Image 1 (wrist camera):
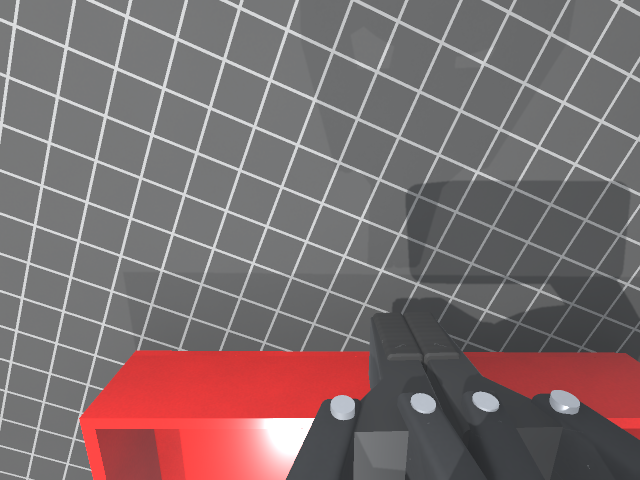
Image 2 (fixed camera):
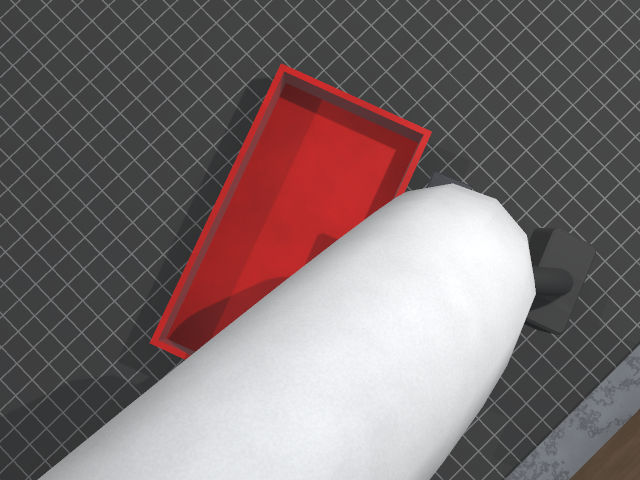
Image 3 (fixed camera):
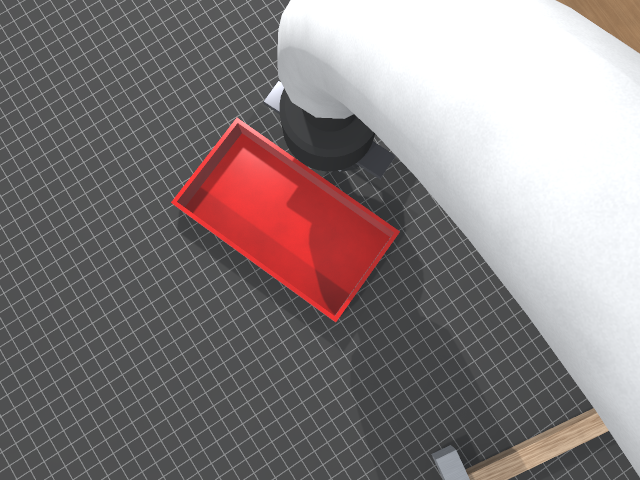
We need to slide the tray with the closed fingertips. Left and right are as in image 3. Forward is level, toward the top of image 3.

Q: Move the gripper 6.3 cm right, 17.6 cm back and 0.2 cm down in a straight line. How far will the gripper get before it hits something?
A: About 1.5 cm
